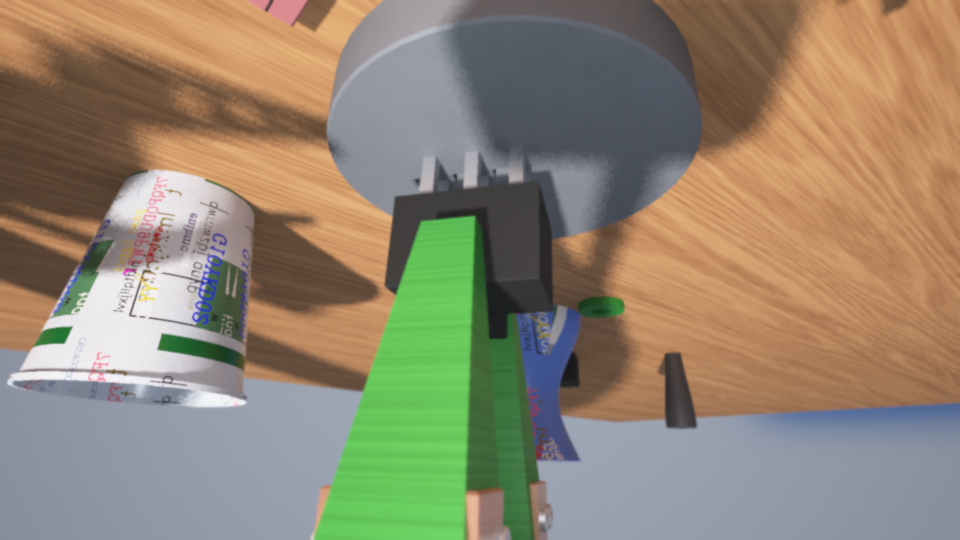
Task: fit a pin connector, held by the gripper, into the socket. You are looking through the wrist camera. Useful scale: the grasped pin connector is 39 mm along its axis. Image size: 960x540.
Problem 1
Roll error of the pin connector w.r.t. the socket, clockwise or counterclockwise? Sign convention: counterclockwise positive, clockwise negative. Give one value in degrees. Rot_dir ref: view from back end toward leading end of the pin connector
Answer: 0
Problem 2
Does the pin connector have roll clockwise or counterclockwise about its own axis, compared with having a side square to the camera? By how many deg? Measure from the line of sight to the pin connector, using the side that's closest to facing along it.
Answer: Counterclockwise, 16°
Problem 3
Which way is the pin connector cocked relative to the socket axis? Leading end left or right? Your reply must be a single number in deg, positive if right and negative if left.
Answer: 1
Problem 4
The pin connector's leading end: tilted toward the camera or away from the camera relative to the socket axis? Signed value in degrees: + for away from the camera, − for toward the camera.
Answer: 1
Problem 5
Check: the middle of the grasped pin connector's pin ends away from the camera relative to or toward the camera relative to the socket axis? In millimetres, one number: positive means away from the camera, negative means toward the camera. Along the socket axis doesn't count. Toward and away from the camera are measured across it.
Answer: -13
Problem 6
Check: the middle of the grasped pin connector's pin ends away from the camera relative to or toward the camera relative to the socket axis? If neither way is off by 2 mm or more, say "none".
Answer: Toward
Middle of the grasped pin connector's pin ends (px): x=479, y=167
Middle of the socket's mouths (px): x=467, y=189
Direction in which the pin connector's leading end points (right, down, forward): [0.04, -0.92, 0.38]
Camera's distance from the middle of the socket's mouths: 15.1 cm
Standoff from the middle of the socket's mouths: 0 mm
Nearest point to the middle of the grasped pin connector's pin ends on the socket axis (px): x=467, y=190
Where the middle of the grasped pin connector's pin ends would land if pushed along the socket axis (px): x=479, y=166
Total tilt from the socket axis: 1°
